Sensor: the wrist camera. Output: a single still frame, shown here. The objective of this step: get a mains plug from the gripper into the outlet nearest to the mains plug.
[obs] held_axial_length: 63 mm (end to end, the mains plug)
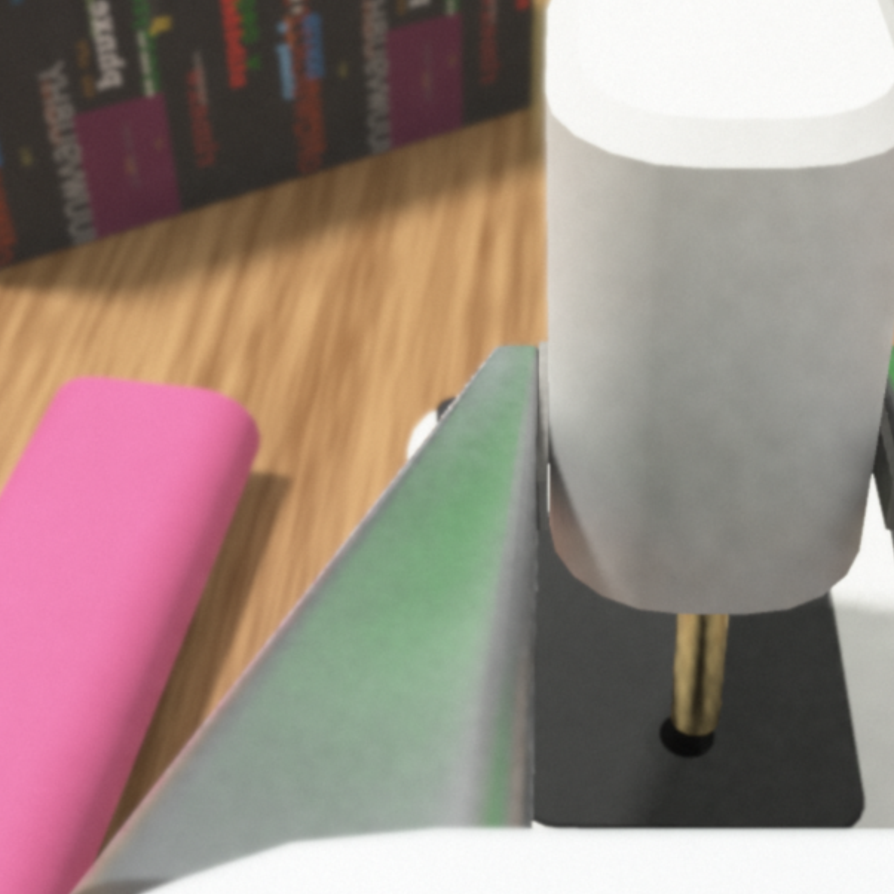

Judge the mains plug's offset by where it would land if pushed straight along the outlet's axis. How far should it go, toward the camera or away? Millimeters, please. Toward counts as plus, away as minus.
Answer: -5 mm
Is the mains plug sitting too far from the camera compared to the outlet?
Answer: No
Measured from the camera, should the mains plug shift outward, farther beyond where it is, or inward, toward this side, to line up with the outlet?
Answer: Outward
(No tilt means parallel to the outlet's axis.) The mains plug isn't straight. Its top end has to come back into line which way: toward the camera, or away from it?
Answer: toward
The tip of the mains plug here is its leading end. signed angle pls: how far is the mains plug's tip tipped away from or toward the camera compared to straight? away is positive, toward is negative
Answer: -3°
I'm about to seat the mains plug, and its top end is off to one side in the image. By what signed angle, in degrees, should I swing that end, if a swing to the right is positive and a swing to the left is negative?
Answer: 3°
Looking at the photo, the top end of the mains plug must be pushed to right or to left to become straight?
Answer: right
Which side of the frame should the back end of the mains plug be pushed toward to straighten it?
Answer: Right
